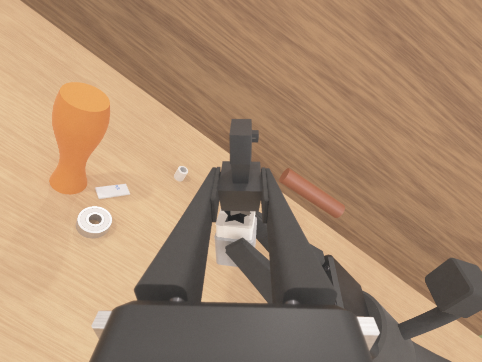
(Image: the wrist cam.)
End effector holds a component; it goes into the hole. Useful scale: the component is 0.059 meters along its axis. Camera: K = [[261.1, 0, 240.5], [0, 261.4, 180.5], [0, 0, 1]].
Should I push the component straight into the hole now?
No. Roll the component 7° clockwise, as seen from its tail end. Shift the component 2.8 mm to the left and 2.5 mm further from the camera. Then slide it straight in.
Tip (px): (240, 207)
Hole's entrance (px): (236, 214)
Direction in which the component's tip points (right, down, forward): [-0.01, 0.84, 0.55]
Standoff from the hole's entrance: 8.2 mm
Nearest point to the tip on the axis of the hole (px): (236, 205)
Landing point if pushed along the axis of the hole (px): (240, 216)
